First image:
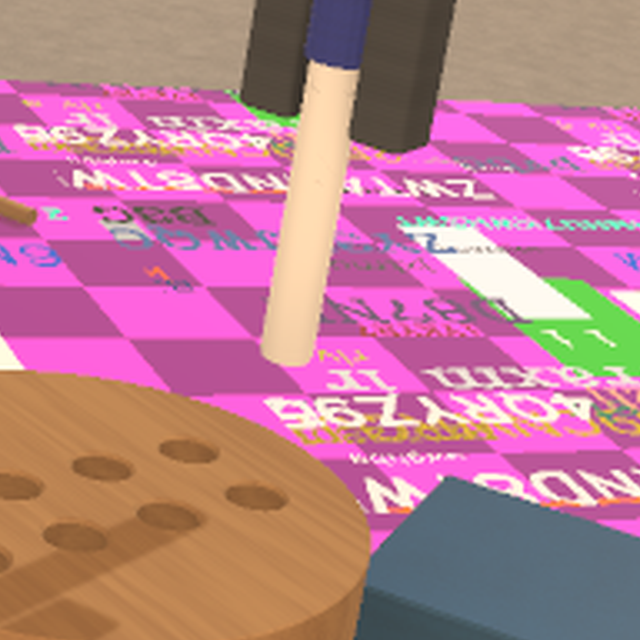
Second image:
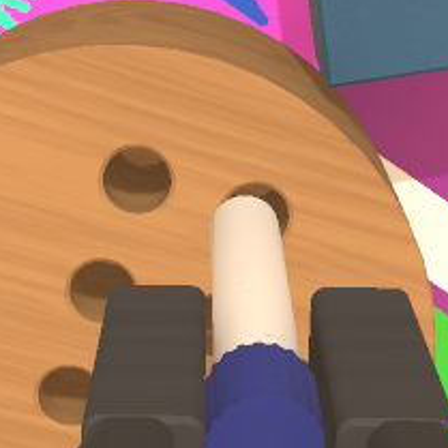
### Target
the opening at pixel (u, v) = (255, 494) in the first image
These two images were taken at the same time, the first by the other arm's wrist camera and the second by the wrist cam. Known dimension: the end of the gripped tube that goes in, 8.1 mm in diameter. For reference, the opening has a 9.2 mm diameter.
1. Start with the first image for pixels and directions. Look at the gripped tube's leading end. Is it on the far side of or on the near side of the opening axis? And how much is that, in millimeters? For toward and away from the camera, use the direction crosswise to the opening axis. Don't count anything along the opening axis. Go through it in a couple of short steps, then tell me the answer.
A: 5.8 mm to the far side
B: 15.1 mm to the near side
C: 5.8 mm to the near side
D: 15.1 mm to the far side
The first image: leading end at [285, 356], opening at [255, 494]
The second image: leading end at [244, 225], opening at [255, 218]
Let g be the gap along the axis, d the offset away from the first image's camera, and s the offset to the right in the first image
s ≈ 0.9 mm
In the first image it looks 21.1 mm out along the axis: 0.9 g + 0.43 d = 21.1
In the second image it looks 0.7 mm out along the axis: 0.3 g - 0.89 d - 0.35 s = 0.7
Solving: g = 20.7 mm, d = 5.8 mm
Answer: A

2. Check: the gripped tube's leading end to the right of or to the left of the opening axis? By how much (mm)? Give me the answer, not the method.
0.9 mm right

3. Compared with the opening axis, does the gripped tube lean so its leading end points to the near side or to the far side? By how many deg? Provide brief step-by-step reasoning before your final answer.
Leading end at [285, 356]
50 mm back along its center line: [342, 38]
If it were straight, that would be at [342, 37]
The difference has a component of 1.3 px to the near side
At about 1.58 px/mm, that's 1.3 / 1.58 = 0.8 mm
Its rear end leans asin(0.8 / 50) = 1° that way, so its leading end points to the far side
Answer: 1° to the far side

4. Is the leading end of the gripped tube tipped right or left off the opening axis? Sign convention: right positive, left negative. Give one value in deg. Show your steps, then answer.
Leading end at [285, 356]
50 mm back along its center line: [342, 38]
If it were straight, that would be at [342, 37]
The difference has a component of 0.5 px left
At about 6.96 px/mm, that's 0.5 / 6.96 = 0.1 mm
Its rear end leans asin(0.1 / 50) = 0° that way
Answer: 0

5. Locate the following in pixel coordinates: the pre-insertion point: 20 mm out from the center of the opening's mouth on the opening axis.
[276, 373]

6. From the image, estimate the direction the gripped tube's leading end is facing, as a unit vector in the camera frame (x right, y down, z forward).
[-0.16, 0.94, 0.31]

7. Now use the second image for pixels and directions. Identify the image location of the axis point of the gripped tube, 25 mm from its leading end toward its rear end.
[251, 302]

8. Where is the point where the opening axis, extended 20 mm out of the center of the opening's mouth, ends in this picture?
[260, 267]

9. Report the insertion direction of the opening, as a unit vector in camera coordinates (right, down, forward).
[0.01, -0.37, 0.93]

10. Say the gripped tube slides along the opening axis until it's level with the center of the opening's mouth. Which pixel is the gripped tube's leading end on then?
[240, 179]

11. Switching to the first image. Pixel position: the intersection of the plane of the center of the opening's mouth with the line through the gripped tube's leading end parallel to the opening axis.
[263, 479]
